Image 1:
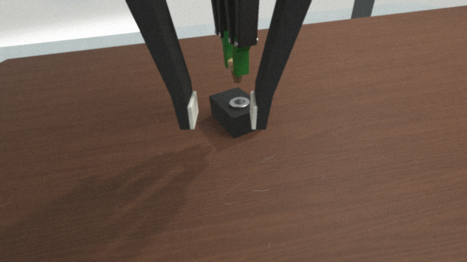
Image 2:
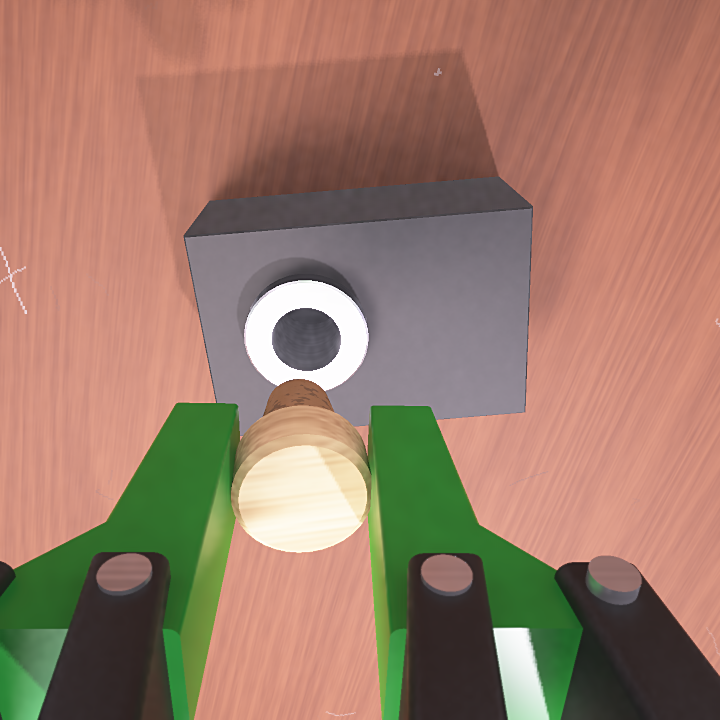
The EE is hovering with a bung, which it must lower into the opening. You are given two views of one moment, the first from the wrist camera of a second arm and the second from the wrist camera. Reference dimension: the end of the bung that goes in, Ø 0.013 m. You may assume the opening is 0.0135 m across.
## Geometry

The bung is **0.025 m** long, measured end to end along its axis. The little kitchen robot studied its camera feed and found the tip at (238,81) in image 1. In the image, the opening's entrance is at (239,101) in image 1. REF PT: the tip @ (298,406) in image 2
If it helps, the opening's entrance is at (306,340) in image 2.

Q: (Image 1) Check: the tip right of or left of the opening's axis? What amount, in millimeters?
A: 0.0 mm

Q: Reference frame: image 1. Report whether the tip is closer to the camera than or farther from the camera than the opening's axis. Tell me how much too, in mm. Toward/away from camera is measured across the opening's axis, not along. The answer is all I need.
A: closer, 0.3 mm

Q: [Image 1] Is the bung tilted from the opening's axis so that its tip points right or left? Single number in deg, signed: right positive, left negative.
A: +3.0

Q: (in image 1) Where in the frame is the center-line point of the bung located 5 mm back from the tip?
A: (237,77)

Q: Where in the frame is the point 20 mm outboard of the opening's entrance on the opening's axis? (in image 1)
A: (238,86)

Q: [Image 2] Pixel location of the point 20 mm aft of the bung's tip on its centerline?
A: (302,478)

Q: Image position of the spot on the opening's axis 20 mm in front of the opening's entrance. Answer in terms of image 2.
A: (301,389)

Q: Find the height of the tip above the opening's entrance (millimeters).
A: 25.9 mm

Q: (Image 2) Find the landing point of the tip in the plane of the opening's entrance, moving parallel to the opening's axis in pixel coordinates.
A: (305,339)

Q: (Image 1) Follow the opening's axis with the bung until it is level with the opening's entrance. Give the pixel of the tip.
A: (239,101)
